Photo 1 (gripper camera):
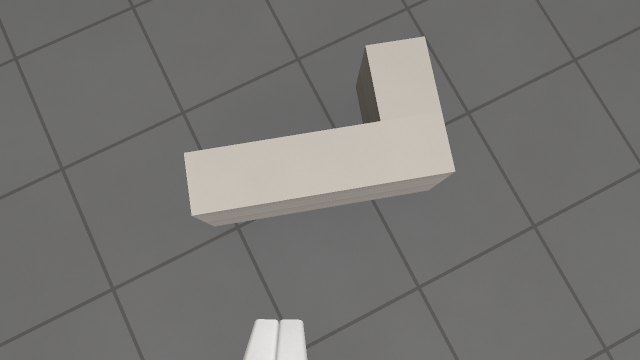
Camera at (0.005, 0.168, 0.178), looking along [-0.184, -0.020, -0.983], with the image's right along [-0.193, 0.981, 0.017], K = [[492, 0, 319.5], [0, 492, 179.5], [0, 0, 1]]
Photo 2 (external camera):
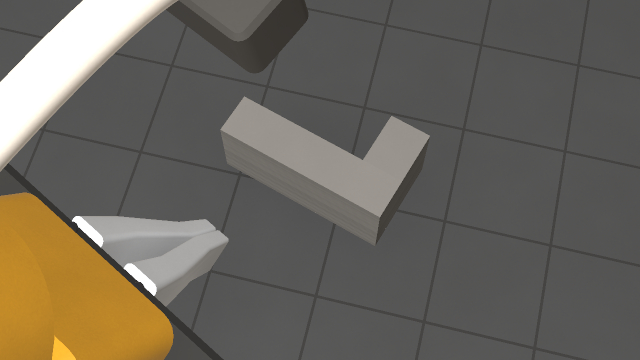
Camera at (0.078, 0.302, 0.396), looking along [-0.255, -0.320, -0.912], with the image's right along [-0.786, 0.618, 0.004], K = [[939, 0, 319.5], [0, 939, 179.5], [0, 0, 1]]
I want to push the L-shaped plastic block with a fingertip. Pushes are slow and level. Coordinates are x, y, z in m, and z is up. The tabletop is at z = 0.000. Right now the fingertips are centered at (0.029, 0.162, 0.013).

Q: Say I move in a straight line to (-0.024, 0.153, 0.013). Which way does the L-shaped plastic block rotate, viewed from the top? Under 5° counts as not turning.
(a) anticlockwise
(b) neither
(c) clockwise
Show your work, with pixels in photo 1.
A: The push goes from (279, 341) to (285, 180).
In photo 1, it goes mostly up.
The center of mass is at (337, 154). Projected to the push's height, it's at (336, 158).
The push's line passes left of the center of mass.
Pushing up, left of the center of mass, turns it clockwise.
Answer: c

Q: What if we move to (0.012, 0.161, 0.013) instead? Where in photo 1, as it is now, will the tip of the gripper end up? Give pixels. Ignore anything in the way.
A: (286, 289)
